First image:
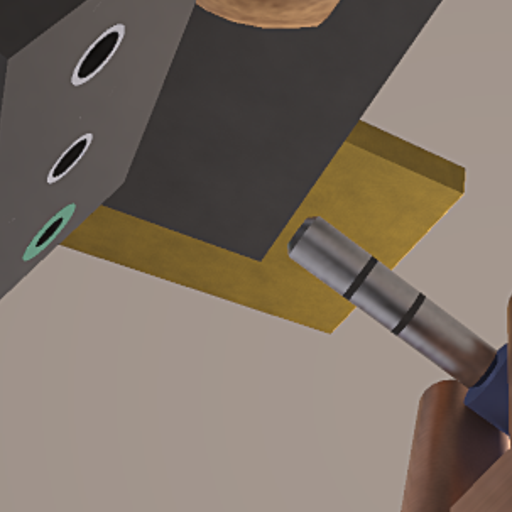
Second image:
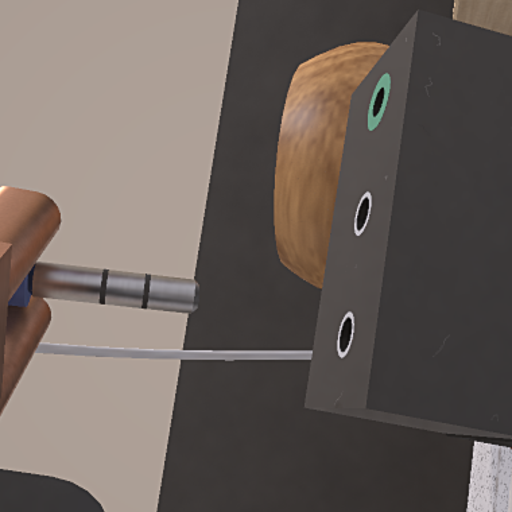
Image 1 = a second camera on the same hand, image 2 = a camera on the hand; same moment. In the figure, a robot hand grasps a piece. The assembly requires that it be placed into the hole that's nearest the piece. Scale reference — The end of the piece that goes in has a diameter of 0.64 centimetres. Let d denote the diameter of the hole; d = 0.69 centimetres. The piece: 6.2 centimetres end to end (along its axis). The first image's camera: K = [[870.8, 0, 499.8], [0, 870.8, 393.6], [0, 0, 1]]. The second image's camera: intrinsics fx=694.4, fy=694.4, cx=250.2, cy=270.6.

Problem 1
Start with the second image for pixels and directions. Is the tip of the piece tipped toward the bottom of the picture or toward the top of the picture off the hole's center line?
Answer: Up
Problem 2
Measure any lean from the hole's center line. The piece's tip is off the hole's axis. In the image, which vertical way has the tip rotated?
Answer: Up
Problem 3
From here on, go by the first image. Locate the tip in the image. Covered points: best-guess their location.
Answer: x=297, y=231
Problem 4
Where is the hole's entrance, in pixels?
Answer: x=98, y=54
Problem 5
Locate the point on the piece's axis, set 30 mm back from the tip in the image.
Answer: x=487, y=373
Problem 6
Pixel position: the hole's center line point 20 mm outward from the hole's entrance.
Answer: x=241, y=175
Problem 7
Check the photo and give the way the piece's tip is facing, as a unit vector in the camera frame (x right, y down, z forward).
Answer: [-0.78, -0.58, -0.22]
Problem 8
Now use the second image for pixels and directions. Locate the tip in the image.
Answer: x=197, y=297
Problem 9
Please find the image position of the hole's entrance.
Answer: x=345, y=334
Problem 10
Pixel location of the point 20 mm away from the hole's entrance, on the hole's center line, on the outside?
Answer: x=244, y=314
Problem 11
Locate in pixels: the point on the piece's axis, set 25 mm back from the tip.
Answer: x=58, y=281
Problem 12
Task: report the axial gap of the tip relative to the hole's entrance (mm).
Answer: 29.1 mm
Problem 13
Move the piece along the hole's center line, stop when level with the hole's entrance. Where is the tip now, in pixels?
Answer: x=347, y=327
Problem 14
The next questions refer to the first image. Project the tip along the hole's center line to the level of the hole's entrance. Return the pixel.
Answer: x=95, y=62
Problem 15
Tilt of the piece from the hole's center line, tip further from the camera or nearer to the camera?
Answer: Further
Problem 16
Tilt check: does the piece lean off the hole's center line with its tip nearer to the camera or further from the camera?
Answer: Further
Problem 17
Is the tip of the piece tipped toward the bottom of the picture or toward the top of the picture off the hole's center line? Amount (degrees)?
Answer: Down, 3°
